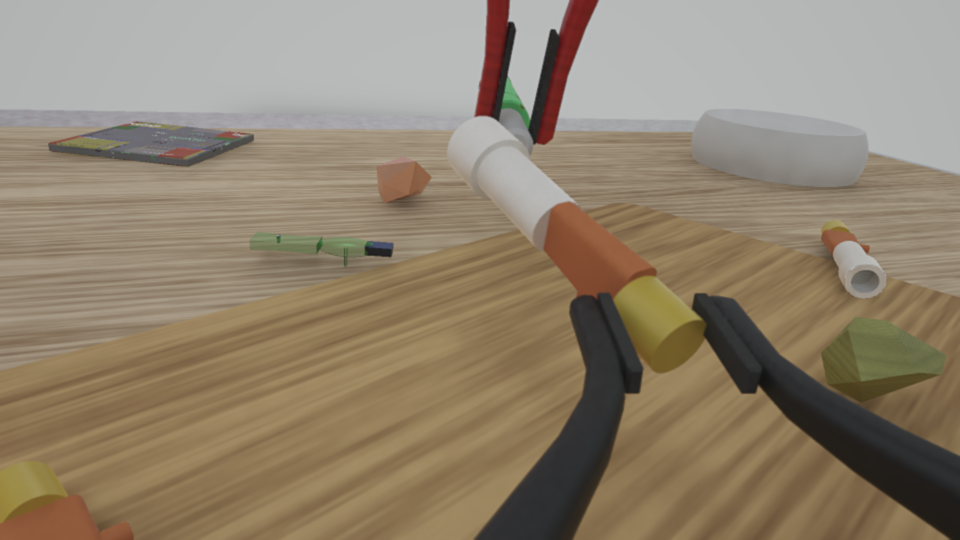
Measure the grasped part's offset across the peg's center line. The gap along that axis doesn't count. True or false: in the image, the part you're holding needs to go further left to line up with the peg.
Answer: False
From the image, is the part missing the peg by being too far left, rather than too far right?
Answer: Yes
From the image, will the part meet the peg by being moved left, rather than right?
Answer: No
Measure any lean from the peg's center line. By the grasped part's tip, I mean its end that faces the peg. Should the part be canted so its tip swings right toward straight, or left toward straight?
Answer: Right
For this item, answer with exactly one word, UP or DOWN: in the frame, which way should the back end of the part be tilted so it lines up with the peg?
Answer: UP
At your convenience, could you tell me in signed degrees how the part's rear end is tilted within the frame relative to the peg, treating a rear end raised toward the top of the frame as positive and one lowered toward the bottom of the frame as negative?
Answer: -17°
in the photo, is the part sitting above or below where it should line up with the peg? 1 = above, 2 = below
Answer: 1
